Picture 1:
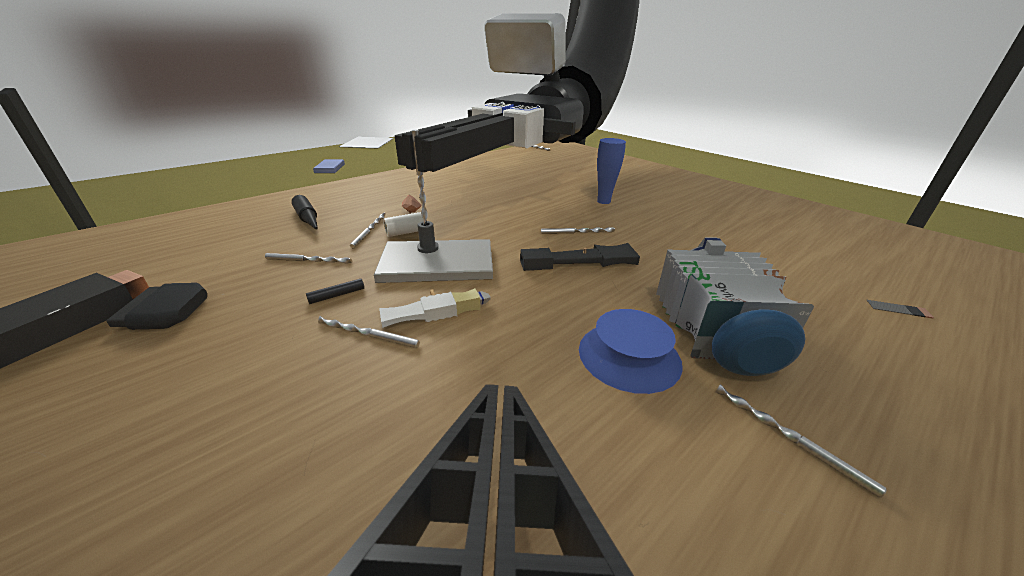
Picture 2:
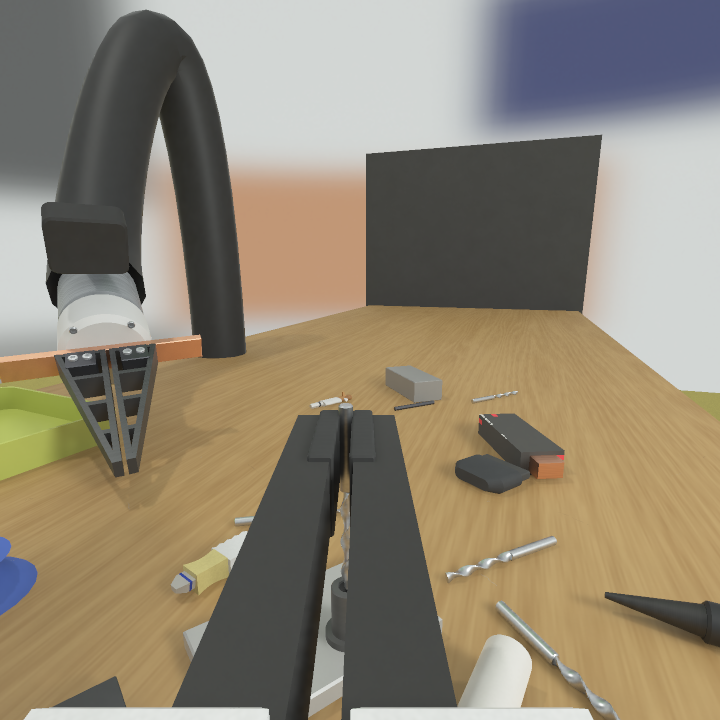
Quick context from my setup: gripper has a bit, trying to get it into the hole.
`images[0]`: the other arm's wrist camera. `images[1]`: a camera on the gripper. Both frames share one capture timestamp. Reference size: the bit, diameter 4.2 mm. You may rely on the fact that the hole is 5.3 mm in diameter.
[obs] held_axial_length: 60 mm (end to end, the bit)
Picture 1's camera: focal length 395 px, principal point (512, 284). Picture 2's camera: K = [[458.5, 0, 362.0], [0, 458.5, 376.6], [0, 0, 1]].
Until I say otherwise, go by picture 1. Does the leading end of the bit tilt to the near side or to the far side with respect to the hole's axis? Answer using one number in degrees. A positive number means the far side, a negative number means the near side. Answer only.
0
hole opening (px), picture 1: (425, 223)
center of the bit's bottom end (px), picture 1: (425, 223)
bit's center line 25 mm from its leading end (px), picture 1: (421, 187)
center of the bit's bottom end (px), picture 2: (347, 585)
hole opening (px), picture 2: (347, 585)
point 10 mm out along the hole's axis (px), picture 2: (347, 558)
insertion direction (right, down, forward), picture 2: [0.00, 0.97, 0.23]
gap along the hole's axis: 0.1 mm
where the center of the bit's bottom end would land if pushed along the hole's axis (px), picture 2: (347, 585)
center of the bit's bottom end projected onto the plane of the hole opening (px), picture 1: (425, 223)
